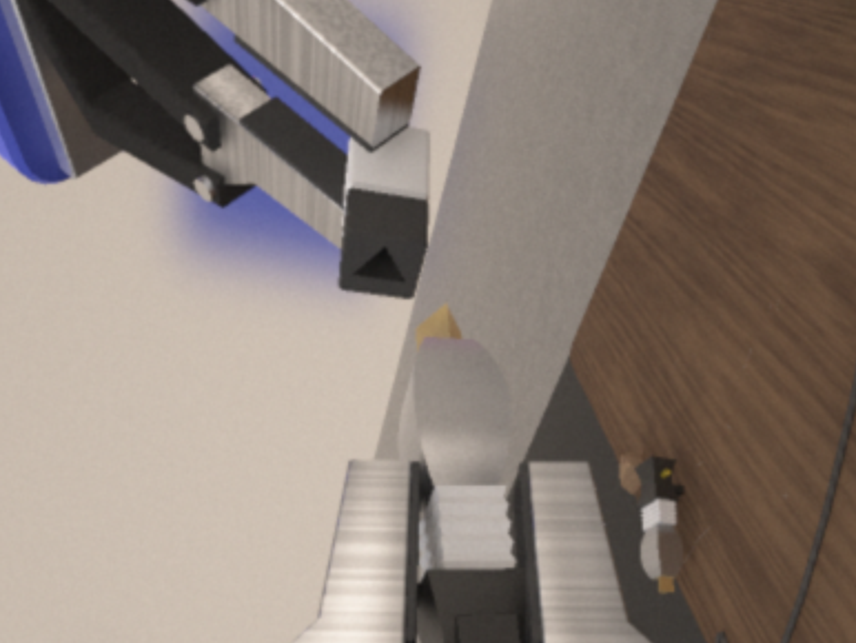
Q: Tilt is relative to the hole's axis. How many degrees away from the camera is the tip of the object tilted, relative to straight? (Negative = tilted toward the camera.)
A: 3°
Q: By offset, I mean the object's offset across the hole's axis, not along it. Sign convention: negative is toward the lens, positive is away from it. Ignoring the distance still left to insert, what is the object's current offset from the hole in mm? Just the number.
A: 12.2
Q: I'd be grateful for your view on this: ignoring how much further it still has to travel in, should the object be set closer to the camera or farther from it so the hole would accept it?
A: closer
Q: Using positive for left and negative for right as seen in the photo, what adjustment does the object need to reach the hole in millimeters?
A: +10.1 mm
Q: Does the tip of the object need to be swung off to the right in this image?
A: Yes.
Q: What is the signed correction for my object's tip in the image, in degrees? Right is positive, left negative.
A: 5°
